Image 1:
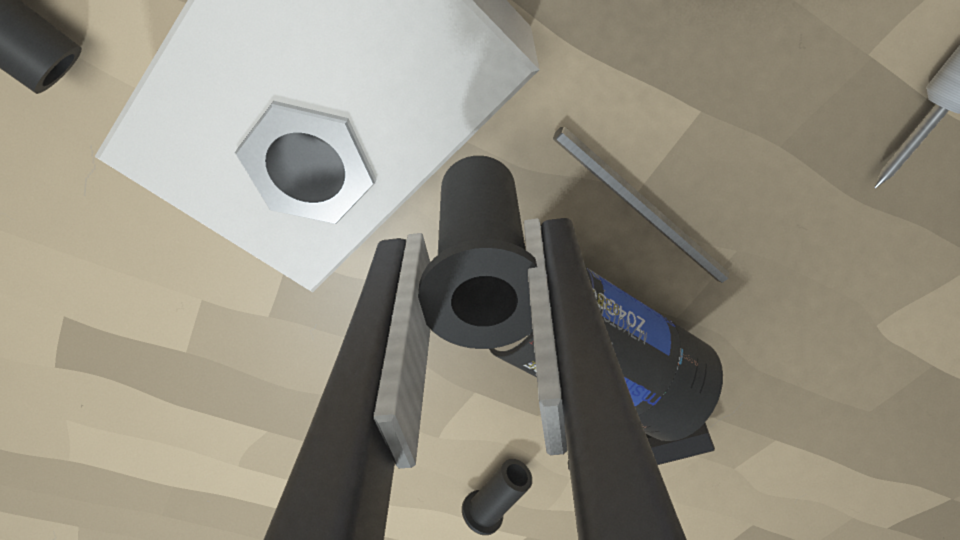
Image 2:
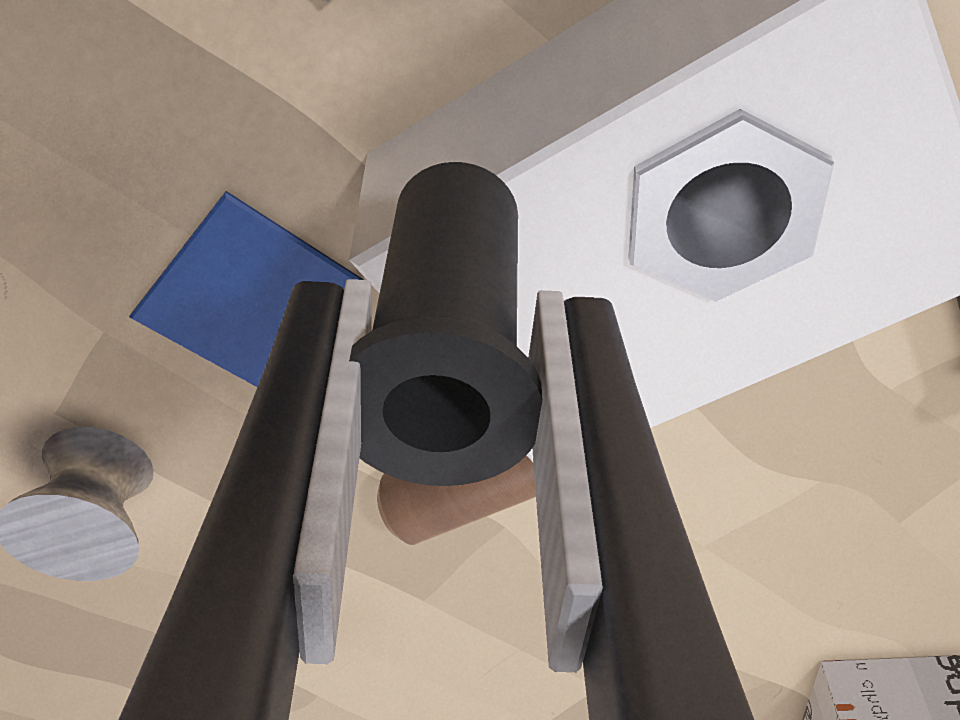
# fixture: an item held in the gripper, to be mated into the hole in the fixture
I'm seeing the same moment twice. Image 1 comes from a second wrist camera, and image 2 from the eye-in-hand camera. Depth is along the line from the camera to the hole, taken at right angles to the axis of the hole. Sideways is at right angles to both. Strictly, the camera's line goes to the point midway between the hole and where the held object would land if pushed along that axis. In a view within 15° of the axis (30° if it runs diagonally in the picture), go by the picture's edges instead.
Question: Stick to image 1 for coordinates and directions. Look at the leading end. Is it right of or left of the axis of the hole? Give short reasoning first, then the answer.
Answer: Leading end at (478, 189), hole at (305, 169)
Gap along the axis ≈ 9.6 mm
Pushed straight in, it lands at (479, 164)
Its miss has a component of 165.4 px right
Scale that way ≈ 5.28 px/mm
Offset = 165.4 / 5.28 = 31.3 mm
So: Right
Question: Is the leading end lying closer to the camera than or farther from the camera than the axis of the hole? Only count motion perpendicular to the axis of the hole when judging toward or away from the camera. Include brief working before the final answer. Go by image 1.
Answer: Image 1: leading end at (478, 189), hole at (305, 169)
Image 2: leading end at (457, 216), hole at (728, 217)
Let g be the gap along the axis, d the offset away from image 1's camera, and s the offset to the right in image 1
s ≈ 31.3 mm
In image 1 it looks -11.7 mm out along the axis: 0.54 g + 0.82 d - 0.21 s = -11.7
In image 2 it looks -11.4 mm out along the axis: 0.58 g - 0.4 d - 0.7 s = -11.4
Solving: g = 9.5 mm, d = -12.5 mm
So: Closer
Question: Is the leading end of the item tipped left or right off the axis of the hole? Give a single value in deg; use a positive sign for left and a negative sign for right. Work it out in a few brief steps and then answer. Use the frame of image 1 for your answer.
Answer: Leading end at (478, 189)
30 mm back along its center line: (484, 296)
If it were straight, that would be at (474, 298)
The difference has a component of 8.2 px right
At about 7.05 px/mm, that's 8.2 / 7.05 = 1.2 mm
Its rear end leans asin(1.2 / 30) = 2° that way, so its leading end points left
So: 2
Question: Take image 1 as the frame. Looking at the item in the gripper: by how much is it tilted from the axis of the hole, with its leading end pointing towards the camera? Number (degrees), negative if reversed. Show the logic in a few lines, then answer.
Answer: If it were straight, the item would be seen about 30° from end-on
It's seen about 29° from end-on
Its rear end leans 30 - 29 = 1° closer to the camera, so its leading end points farther from the camera
So: -1
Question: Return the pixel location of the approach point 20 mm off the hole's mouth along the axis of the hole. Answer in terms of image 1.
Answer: (274, 226)
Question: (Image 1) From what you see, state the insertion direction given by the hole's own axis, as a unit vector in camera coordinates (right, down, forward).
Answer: [-0.01, -0.62, 0.79]
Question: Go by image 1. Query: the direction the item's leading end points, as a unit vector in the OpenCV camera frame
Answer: [-0.05, -0.61, 0.79]
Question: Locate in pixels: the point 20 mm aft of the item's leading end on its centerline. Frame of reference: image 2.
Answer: (445, 331)
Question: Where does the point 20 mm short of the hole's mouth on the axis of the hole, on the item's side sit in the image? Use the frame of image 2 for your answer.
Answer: (768, 319)
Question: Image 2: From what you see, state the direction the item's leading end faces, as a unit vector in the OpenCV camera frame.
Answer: [0.04, -0.66, 0.75]
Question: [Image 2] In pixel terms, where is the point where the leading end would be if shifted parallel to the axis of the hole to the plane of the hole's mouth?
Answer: (458, 172)
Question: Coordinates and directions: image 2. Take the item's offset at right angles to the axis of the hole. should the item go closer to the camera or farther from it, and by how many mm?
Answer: farther from the camera, 14.4 mm
